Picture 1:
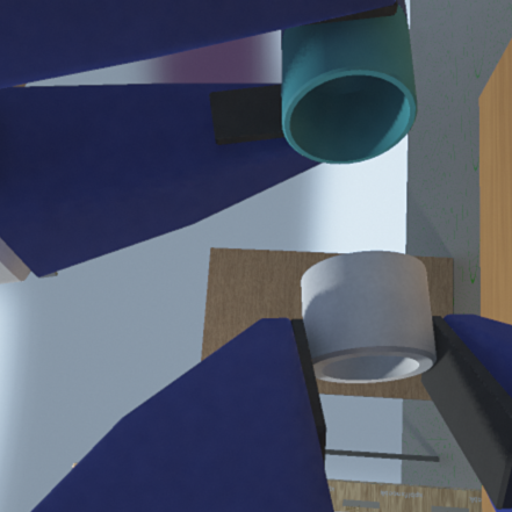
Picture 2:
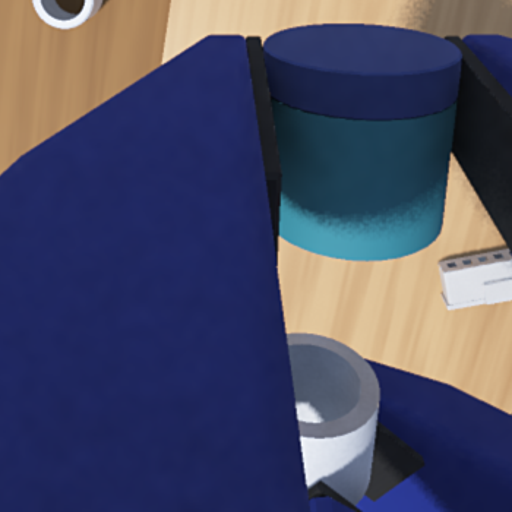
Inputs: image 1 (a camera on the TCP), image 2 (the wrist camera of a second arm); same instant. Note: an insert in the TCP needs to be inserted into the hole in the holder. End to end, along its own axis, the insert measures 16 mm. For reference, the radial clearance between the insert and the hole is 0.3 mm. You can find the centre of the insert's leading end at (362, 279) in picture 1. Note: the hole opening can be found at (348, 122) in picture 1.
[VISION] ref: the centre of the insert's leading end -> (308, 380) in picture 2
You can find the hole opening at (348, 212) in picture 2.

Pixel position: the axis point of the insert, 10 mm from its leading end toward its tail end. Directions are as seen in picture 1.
(366, 333)
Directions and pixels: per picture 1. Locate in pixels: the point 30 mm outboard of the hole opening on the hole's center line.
(357, 268)
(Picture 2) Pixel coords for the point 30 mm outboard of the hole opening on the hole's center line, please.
(337, 387)
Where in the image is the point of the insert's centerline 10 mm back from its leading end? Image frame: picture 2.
(305, 430)
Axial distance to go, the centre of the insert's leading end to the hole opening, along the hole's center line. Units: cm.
3.00 cm
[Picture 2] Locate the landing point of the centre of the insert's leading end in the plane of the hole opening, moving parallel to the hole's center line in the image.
(317, 206)
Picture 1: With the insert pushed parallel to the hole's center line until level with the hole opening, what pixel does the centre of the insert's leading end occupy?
(353, 138)
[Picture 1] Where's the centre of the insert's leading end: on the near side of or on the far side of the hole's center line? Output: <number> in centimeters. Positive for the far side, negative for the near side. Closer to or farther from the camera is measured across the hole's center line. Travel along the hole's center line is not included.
0.43
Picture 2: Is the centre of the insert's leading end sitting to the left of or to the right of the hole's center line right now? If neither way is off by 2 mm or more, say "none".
Left
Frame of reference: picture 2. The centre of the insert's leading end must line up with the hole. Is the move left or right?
Right
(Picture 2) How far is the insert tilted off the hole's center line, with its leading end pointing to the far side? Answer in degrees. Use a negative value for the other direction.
-1
